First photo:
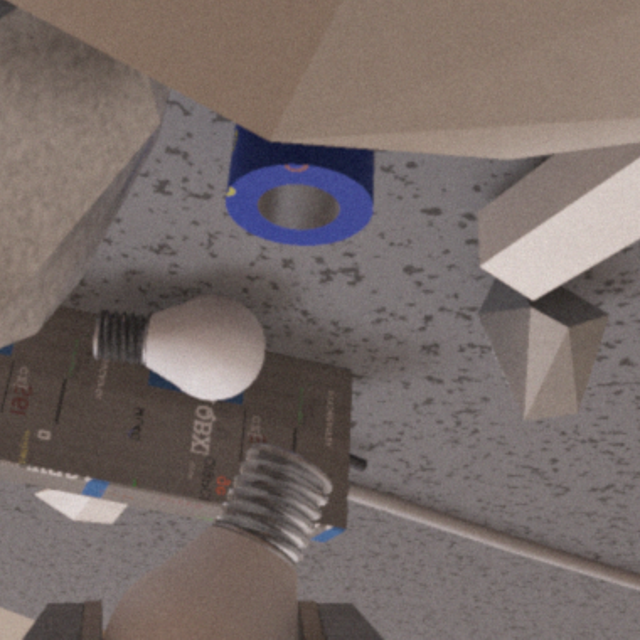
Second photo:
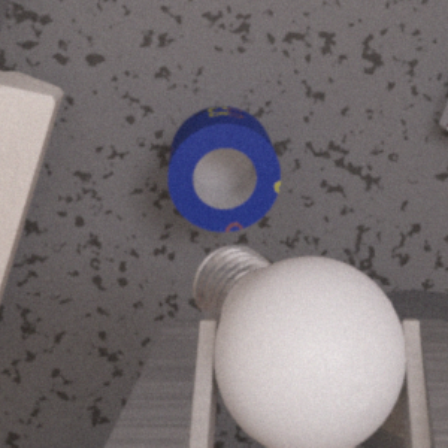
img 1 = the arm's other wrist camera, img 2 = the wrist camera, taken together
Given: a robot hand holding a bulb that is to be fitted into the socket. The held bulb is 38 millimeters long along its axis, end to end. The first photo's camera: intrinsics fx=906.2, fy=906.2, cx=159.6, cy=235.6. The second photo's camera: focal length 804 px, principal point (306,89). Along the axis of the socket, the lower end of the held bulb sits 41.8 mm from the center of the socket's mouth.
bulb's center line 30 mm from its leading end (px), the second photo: (325,366)

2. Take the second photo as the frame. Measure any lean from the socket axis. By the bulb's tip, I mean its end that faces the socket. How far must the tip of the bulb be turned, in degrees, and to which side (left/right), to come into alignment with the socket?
20 degrees, right

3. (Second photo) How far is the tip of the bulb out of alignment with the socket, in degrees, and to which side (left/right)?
20 degrees, left
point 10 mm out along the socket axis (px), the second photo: (227,194)
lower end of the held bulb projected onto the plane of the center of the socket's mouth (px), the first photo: (310,197)
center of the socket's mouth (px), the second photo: (225,178)
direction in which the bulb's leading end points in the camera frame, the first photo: [0.47, -0.77, 0.42]
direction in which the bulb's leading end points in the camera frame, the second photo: [-0.47, -0.13, 0.87]
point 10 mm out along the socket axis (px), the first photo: (293,263)

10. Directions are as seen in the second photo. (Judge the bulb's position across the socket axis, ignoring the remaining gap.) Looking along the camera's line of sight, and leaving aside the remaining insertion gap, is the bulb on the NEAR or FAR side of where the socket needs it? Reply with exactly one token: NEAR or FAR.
FAR
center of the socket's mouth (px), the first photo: (298,207)
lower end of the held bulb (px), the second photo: (227,280)

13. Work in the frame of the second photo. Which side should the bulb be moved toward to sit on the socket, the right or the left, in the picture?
right

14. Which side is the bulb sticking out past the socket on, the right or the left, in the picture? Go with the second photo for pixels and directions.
left
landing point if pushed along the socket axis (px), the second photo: (217,194)
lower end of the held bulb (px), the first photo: (291,465)
